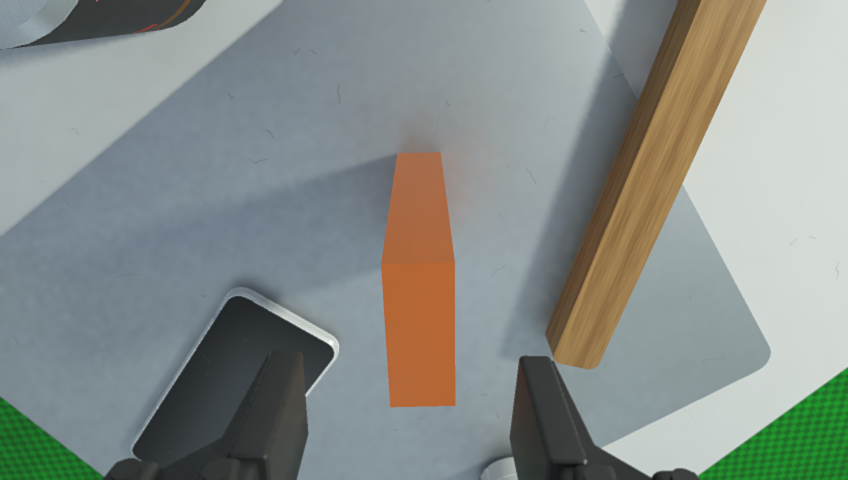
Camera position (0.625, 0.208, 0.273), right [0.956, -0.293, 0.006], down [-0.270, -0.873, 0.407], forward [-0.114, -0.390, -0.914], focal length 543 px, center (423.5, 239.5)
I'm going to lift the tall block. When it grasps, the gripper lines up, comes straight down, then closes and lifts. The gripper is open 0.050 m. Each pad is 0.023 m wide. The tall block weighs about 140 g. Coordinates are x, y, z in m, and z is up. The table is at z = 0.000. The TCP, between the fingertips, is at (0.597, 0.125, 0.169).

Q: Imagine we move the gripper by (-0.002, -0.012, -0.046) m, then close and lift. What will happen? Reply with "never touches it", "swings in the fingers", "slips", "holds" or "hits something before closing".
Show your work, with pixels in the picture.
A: Open fingertips: (342, 329) and (495, 332)
Their height above the table: 0.123 m
Way in: clear.
The fingers overlap it by 0.005 m from their tips.
Width at the pads: 0.022 m
Once gripped, the pads press on it head-on.
Weight: about 140 g
Center of mass: (420, 253), 0.001 m horizontally from the middle of where it's gripped
The pads can hold that.
Answer: holds
